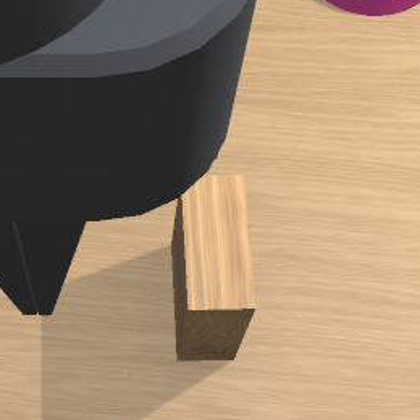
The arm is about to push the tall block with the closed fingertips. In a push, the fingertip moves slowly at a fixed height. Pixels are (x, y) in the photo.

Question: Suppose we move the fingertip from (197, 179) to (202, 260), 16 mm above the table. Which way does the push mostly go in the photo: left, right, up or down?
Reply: down

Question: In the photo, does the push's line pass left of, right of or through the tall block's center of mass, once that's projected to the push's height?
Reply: Through it

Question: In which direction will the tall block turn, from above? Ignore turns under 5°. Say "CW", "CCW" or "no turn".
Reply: no turn
